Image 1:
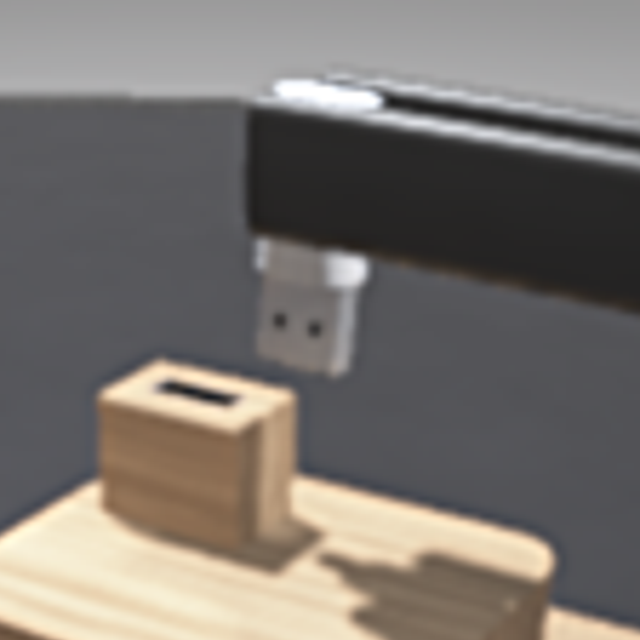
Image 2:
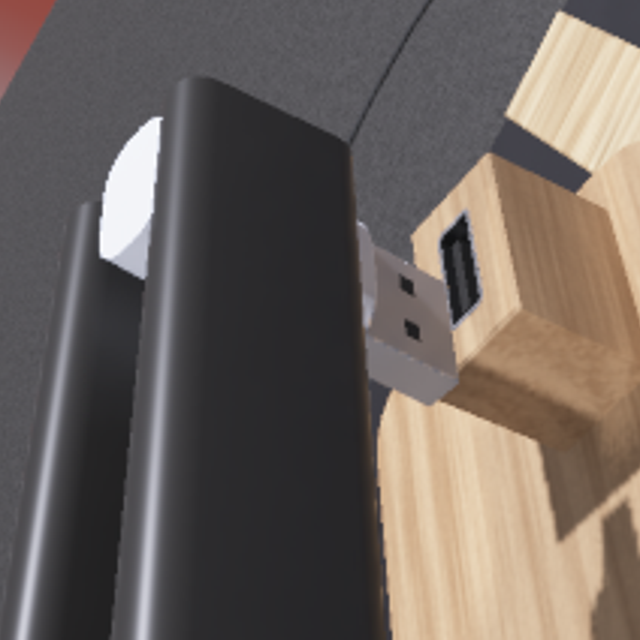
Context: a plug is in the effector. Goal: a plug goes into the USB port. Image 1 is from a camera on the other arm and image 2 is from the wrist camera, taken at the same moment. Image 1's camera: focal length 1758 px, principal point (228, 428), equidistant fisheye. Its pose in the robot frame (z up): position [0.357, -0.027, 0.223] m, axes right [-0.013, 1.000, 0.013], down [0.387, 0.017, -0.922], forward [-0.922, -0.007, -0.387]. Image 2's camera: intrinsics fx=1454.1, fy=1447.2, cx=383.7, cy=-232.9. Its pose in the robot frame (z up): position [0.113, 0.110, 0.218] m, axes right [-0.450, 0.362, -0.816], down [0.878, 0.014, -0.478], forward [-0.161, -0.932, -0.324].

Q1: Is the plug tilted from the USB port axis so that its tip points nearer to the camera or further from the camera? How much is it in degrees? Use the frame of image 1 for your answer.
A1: 4° nearer
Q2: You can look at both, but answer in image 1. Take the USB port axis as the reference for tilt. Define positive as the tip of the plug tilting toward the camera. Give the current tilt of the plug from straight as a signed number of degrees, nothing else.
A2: 4
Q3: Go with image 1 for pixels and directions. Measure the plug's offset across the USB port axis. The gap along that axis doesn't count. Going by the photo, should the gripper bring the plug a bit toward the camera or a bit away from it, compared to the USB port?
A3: A bit away from the camera, 5.4 mm.
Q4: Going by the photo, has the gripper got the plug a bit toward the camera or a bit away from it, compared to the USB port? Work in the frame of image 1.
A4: A bit toward the camera, 5.4 mm.
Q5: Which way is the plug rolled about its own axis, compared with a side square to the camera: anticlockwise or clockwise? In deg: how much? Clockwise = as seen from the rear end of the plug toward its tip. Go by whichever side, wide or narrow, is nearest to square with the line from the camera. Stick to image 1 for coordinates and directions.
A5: Hard to tell from this view: probably between 45° clockwise and 15° clockwise. A closer look or another angle would help.
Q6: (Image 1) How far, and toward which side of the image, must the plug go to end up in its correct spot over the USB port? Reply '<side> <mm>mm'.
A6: left 14.2mm
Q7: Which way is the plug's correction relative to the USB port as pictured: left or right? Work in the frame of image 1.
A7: Left
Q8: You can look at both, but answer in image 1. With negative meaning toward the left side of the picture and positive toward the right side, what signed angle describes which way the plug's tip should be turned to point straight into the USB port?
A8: +4°
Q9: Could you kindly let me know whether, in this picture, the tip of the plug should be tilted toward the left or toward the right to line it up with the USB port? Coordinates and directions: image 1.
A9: The tip should be tilted toward the right.
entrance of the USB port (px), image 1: (197, 393)
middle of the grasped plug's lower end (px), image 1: (302, 363)
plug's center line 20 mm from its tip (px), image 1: (316, 217)
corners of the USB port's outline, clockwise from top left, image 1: (150, 389), (169, 379), (244, 397), (225, 408)
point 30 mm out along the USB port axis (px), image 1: (198, 182)
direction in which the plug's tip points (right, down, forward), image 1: [-0.08, 0.94, 0.32]
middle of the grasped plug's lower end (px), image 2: (438, 343)
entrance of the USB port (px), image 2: (459, 268)
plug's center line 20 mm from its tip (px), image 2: (277, 260)
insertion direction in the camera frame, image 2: [0.82, 0.48, 0.32]
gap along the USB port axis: 6.8 mm
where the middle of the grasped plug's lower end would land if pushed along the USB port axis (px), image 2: (493, 367)
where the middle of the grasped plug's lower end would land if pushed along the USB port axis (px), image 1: (300, 410)
